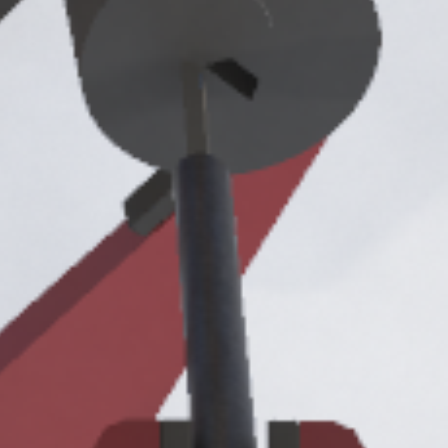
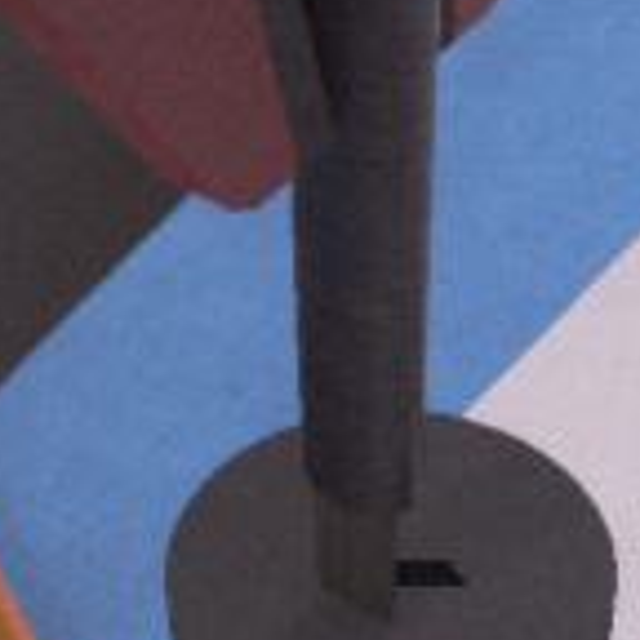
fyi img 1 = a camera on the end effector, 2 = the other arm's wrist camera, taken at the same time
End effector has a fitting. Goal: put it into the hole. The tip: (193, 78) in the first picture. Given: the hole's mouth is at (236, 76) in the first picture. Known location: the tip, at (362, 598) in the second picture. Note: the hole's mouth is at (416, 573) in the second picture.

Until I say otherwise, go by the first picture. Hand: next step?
Tilt the fitting's tail end 8 degrees to the right and 5 degrees toward the viewer, pivoting on its tip. Turn it 33 degrees anticlockwise, as seen from its tail end. Shift the fitting 3.4 mm to the right and 1.4 mm away from the viewer. Then guide it straight in.
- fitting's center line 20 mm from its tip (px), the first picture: (209, 266)
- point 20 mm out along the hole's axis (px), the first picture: (286, 239)
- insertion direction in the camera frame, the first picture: [-0.19, -0.70, 0.69]
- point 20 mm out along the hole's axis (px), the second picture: (419, 292)
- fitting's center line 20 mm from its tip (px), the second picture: (361, 363)
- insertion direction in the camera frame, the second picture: [0.00, 0.71, 0.71]
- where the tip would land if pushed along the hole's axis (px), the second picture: (362, 604)
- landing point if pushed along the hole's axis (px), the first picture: (192, 74)

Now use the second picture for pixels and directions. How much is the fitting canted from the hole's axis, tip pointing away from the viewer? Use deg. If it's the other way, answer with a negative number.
9

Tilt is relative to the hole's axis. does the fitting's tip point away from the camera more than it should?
yes
